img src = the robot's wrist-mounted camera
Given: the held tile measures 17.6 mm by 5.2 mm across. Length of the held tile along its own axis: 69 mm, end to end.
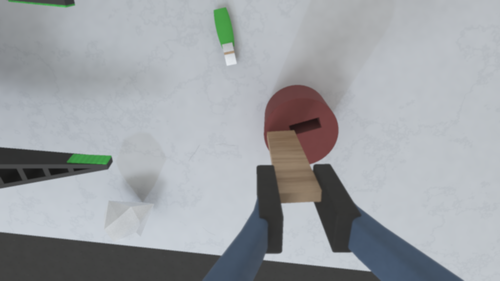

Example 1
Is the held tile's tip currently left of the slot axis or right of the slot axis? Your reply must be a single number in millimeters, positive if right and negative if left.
-16.5
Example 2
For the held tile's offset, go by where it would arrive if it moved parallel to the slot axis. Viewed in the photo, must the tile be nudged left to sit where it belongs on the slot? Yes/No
No
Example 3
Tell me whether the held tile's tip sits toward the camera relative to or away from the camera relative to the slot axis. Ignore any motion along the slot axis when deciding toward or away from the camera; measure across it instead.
Away
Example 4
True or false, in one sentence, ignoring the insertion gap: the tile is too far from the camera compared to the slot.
True, it is too far from the camera.
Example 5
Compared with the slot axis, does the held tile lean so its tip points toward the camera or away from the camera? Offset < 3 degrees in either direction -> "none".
none
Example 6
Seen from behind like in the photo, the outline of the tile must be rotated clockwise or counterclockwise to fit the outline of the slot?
counterclockwise
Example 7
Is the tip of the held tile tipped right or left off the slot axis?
Left
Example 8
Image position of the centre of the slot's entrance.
(305, 126)
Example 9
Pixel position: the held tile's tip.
(280, 134)
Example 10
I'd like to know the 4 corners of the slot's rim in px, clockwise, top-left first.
(288, 125), (319, 117), (321, 127), (291, 135)
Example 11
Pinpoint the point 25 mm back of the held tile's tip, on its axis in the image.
(285, 151)
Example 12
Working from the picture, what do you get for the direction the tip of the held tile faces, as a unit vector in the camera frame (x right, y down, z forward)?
[0.00, -0.39, 0.92]
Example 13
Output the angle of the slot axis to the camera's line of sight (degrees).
23
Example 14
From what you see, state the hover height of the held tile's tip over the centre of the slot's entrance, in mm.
0.8
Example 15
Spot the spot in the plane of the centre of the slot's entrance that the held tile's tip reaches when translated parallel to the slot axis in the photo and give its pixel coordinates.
(280, 134)
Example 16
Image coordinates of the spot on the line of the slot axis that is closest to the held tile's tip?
(305, 127)
